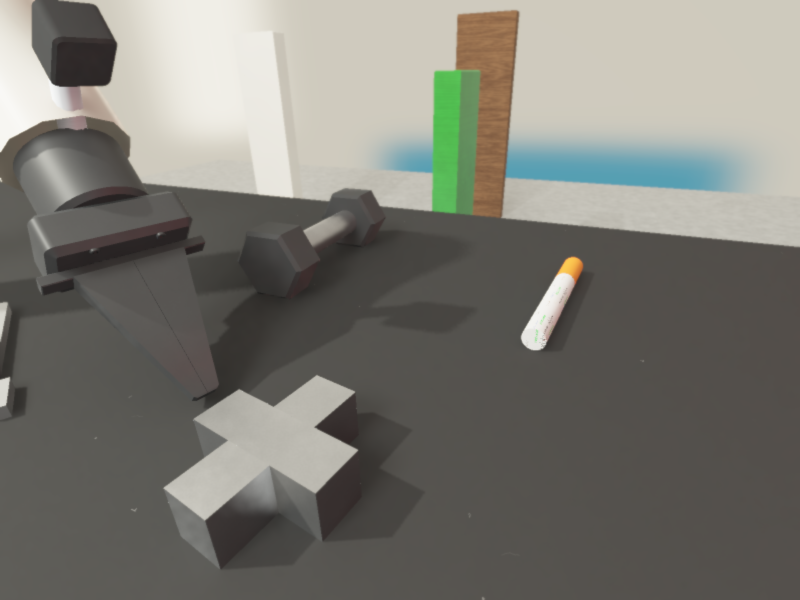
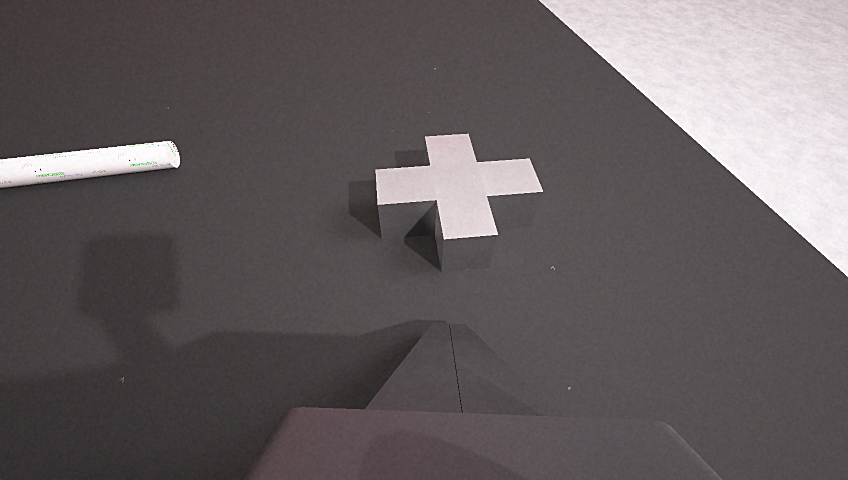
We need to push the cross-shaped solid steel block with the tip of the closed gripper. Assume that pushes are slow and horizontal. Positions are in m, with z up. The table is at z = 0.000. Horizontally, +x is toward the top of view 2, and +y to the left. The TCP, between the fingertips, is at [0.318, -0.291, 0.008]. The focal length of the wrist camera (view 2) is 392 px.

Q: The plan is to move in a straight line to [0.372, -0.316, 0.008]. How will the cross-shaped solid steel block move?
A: It slides, and turns counterclockwise by about 15° (seen from above).

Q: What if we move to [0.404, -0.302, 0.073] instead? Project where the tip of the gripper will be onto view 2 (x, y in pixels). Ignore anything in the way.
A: [474, 86]

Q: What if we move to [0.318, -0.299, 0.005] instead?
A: [466, 333]

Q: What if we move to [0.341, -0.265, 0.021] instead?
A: [390, 271]

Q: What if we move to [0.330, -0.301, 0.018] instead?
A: [472, 296]
